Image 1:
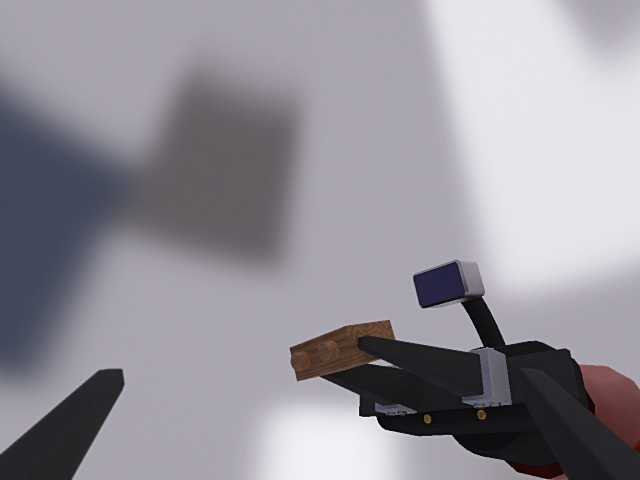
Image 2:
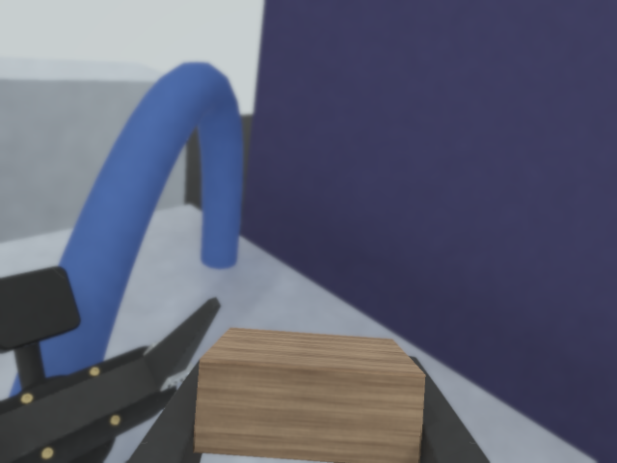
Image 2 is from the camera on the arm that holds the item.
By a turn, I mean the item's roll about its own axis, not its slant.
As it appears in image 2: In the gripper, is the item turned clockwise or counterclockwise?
clockwise
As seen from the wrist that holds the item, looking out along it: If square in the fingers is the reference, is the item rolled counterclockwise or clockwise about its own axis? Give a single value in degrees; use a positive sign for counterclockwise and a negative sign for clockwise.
-4
